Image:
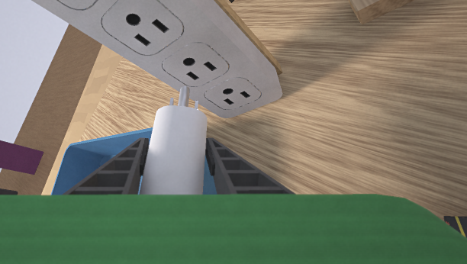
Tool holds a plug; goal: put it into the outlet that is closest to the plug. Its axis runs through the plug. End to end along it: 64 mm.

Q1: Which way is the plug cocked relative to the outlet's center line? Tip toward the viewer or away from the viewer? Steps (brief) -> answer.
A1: If it were straight, the plug would be seen about 56° from end-on
It's seen about 52° from end-on
Its back end leans 56 - 52 = 4° toward the viewer, so its tip points away from the viewer
Answer: away
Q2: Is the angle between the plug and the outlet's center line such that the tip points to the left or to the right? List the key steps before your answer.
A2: Tip at (184, 96)
30 mm back along its center line: (177, 150)
If it were straight, that would be at (186, 152)
The difference has a component of 8.8 px to the left
At about 2.29 px/mm, that's 8.8 / 2.29 = 3.8 mm
Its back end leans asin(3.8 / 30) = 7° that way, so its tip points to the right
Answer: right
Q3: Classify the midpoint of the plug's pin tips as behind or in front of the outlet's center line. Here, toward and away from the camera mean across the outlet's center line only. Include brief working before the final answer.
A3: Tip at (184, 96), outlet at (195, 67)
Gap along the axis ≈ 22.7 mm
Pushed straight in, it lands at (183, 62)
Its miss has a component of 5.6 px toward the viewer
Scale that way ≈ 1.18 px/mm
Offset = 5.6 / 1.18 = 4.7 mm
Answer: in front
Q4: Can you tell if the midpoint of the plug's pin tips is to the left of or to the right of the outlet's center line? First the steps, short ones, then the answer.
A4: Tip at (184, 96), outlet at (195, 67)
Gap along the axis ≈ 22.7 mm
Pushed straight in, it lands at (183, 62)
Its miss has a component of 11.9 px to the left
Scale that way ≈ 1.79 px/mm
Offset = 11.9 / 1.79 = 6.6 mm
Answer: left
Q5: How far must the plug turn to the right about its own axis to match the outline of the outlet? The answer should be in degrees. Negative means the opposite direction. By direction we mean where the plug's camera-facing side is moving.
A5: -44
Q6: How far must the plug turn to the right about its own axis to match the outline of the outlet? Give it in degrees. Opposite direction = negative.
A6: -44
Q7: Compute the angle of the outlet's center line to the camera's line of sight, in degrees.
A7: 50 degrees
